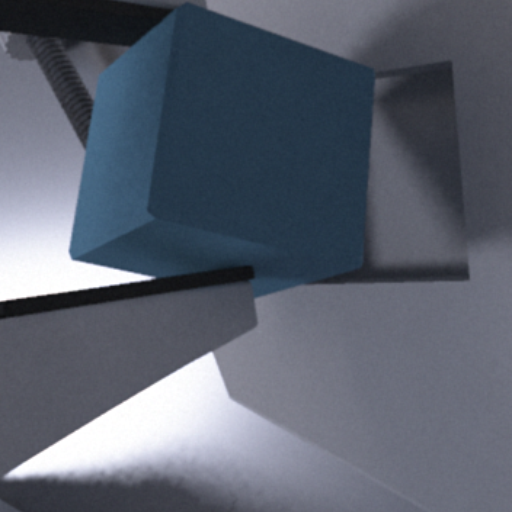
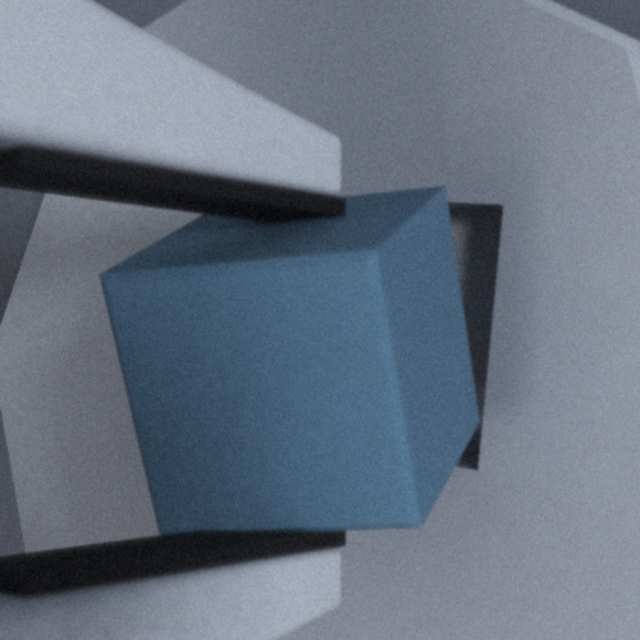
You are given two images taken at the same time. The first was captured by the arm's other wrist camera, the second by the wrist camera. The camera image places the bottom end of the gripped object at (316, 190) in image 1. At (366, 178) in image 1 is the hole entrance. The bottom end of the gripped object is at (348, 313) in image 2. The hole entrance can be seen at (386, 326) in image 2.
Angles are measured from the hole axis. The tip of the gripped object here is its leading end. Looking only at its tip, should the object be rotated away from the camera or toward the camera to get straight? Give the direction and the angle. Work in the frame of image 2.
Toward the camera, 23°
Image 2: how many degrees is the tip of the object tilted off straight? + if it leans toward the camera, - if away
-23°
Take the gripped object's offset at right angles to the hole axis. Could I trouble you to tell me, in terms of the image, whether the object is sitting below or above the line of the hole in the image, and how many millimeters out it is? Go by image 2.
Above, 1.2 mm
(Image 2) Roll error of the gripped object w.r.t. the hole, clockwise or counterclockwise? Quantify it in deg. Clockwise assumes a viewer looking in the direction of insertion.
7° counterclockwise
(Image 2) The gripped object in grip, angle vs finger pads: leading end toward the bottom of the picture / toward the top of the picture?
up
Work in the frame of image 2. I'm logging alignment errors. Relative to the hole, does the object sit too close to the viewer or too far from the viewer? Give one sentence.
It sits too close to the viewer.
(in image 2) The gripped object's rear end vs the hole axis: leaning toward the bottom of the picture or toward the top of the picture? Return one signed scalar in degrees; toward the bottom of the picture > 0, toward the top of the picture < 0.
+18
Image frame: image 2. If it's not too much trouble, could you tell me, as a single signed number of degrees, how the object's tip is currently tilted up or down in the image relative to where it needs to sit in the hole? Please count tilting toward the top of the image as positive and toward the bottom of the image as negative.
+18°
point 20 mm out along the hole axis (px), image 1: (282, 181)
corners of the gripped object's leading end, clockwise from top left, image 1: (278, 130), (375, 78), (362, 264), (261, 293)
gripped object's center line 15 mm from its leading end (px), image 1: (218, 162)
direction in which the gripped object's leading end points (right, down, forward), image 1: [0.84, 0.25, 0.48]
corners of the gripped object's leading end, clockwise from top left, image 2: (223, 214), (440, 192), (473, 412), (265, 424)
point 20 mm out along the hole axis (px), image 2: (268, 320)
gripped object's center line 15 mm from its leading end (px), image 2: (305, 357)
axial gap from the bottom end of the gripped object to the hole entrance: 9.6 mm
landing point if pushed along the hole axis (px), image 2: (402, 316)
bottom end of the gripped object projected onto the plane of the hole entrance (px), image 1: (354, 188)
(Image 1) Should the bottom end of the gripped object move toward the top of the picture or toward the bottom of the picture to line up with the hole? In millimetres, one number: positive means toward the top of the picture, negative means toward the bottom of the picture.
+1.4
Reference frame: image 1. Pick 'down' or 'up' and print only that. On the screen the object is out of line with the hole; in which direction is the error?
down
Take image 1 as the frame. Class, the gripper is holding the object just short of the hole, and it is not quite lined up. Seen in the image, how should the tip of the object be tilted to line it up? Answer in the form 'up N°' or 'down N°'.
up 16°
